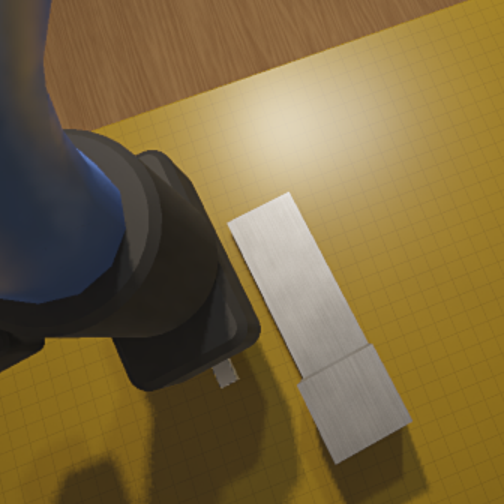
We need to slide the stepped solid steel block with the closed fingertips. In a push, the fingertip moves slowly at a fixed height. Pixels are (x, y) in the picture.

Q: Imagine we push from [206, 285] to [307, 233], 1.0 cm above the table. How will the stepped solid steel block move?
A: It slides, and turns clockwise by about 30° (seen from above).
